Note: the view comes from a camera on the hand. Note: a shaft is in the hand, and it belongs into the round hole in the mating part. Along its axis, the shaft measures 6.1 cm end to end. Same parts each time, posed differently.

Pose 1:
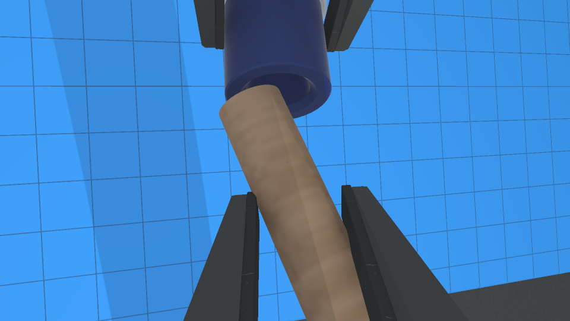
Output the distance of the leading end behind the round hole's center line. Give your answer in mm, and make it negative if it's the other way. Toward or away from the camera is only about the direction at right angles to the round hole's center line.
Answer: -1.5
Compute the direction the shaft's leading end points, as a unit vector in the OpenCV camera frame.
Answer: [-0.40, -0.87, 0.28]
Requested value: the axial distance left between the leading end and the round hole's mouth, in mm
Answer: 2.7 mm

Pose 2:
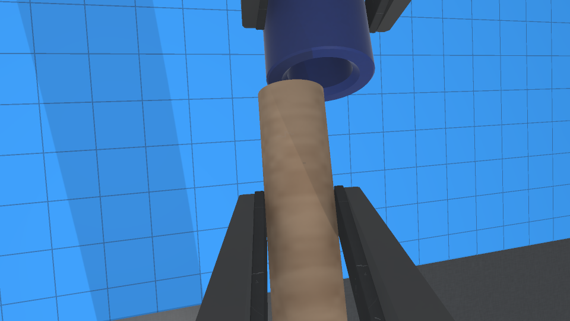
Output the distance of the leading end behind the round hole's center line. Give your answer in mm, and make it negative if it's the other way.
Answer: -0.9
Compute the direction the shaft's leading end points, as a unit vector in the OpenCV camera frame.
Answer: [-0.08, -0.96, 0.26]
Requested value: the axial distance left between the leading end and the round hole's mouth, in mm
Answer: 3.4 mm
